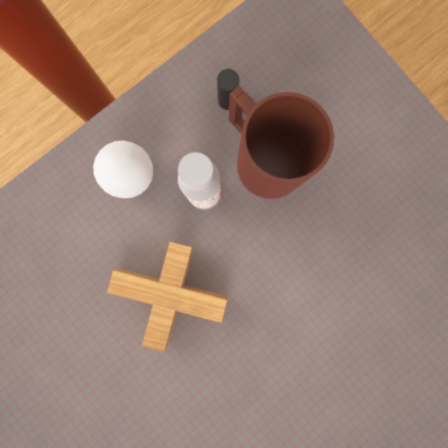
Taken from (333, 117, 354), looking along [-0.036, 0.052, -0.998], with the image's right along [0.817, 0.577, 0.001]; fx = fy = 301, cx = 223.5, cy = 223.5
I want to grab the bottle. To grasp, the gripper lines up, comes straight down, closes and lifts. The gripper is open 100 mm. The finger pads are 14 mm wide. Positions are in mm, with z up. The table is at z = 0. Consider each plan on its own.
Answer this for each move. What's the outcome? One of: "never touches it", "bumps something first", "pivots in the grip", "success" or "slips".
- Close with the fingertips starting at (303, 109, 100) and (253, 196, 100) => success
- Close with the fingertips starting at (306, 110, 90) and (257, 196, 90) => success
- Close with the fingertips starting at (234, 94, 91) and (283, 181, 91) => slips
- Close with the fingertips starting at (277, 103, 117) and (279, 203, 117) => never touches it
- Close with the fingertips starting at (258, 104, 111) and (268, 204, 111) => slips
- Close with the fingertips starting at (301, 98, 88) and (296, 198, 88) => bumps something first
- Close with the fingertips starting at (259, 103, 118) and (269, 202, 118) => never touches it
